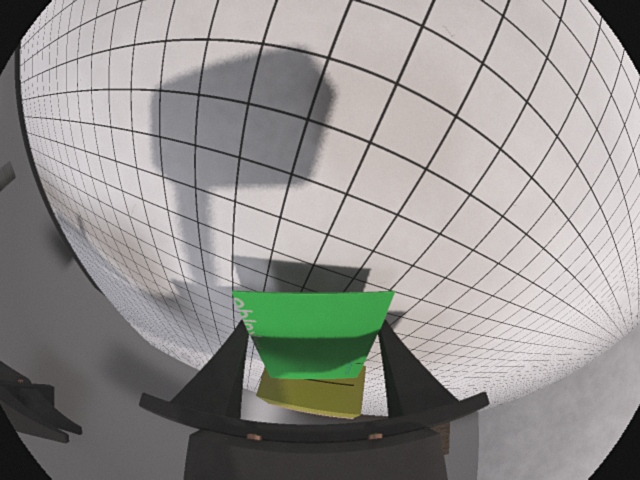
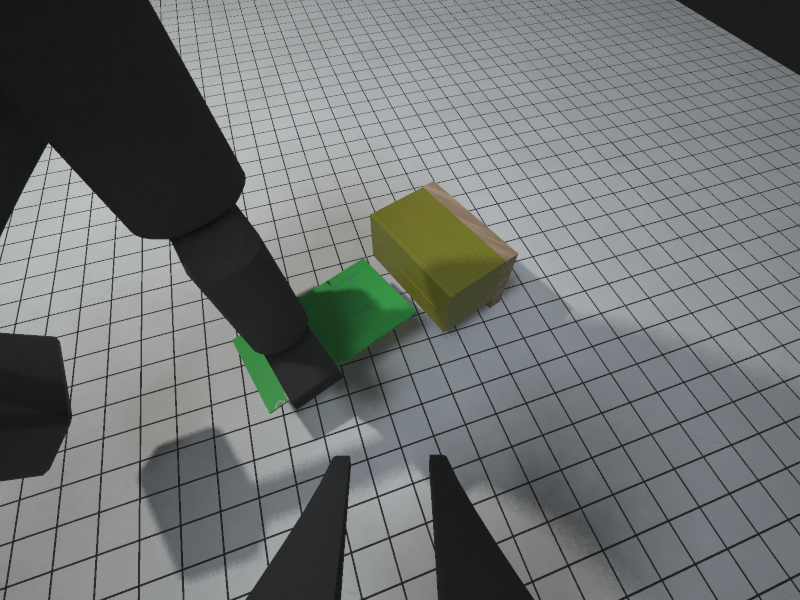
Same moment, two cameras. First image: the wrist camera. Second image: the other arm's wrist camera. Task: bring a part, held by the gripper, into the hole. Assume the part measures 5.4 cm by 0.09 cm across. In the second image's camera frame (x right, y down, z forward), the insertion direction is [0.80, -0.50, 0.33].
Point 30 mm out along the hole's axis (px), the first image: x=312, y=368
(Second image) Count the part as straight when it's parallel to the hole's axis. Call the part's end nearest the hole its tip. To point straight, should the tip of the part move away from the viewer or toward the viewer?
away
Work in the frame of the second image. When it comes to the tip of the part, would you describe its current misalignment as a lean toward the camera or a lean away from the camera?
Toward
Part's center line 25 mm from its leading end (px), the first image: x=313, y=364
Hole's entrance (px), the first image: x=313, y=380
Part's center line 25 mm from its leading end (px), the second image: x=350, y=307
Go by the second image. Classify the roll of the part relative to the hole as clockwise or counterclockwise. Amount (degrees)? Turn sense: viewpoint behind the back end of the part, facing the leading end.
11 degrees counterclockwise
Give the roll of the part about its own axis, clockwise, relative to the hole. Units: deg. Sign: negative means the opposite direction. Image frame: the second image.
-11
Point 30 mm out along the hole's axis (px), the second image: x=361, y=302
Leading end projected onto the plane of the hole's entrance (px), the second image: x=405, y=273
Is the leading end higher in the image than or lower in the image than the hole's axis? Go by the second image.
Higher
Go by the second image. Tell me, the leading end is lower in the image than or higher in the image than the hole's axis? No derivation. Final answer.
Higher
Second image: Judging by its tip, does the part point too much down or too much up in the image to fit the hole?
up
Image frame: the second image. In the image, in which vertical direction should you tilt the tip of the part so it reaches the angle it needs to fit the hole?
Down
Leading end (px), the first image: x=313, y=378
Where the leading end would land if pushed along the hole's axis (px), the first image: x=314, y=382
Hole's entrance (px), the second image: x=405, y=275
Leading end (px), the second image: x=388, y=283
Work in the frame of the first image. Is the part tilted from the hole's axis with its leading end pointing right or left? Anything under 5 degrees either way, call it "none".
none
